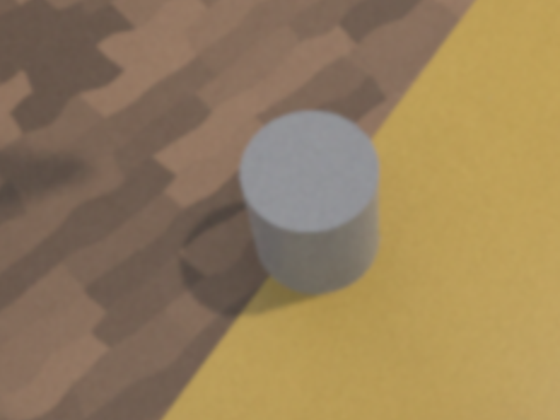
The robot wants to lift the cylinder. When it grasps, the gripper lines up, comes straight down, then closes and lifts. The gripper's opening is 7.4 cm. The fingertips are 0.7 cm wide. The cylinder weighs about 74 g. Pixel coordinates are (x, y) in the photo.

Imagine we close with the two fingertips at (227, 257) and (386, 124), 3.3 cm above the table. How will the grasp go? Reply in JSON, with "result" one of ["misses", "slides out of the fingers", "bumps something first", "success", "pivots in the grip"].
{"result": "success"}
